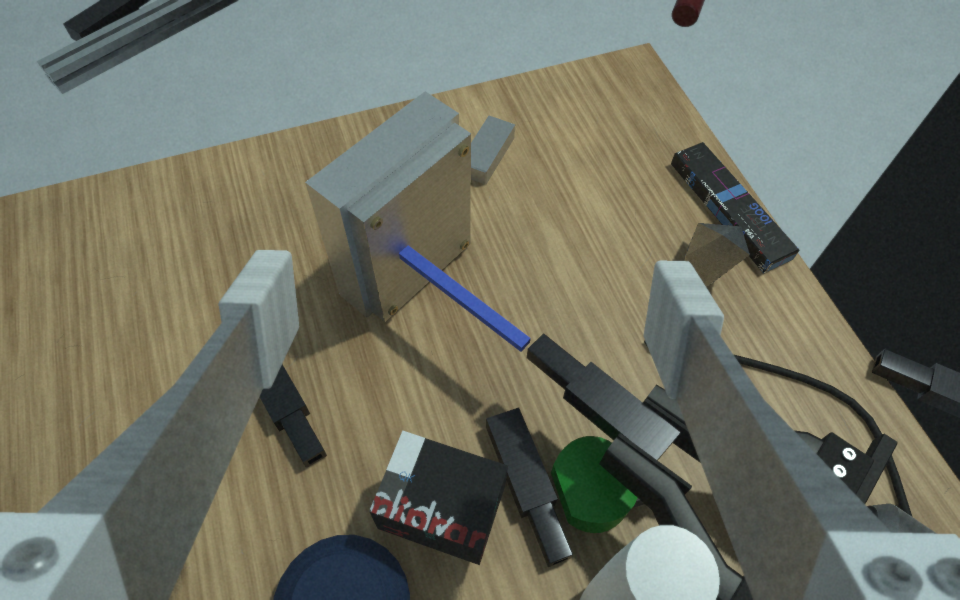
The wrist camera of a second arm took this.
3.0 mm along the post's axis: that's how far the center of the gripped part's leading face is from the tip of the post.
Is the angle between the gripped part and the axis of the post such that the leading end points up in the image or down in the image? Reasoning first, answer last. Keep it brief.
Leading end at [534, 345]
50 mm back along its center line: [633, 426]
If it were straight, that would be at [636, 423]
The difference has a component of 4.4 px down in the image
At about 2.63 px/mm, that's 4.4 / 2.63 = 1.7 mm
Its tail end leans asin(1.7 / 50) = 2° that way, so its leading end points up in the image
=> up
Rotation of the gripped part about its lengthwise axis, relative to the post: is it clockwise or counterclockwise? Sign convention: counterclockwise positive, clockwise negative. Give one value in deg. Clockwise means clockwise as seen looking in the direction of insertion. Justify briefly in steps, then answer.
Across its leading end, its midline runs from [526, 353] to [542, 337]
Matched to the post, that would run from [526, 353] to [542, 337]
So it's rolled about 0°
=> 0
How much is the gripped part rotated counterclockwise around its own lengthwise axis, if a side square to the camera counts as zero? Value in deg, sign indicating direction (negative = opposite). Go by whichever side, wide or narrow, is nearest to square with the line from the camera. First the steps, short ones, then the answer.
Across its leading end, its midline runs from [526, 353] to [542, 337]
Square to the camera, that would run from [526, 355] to [542, 335]
So it's rolled about 24° clockwise
=> -24
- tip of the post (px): [525, 345]
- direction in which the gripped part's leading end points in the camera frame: [-0.72, -0.59, 0.35]
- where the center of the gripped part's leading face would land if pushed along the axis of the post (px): [529, 341]
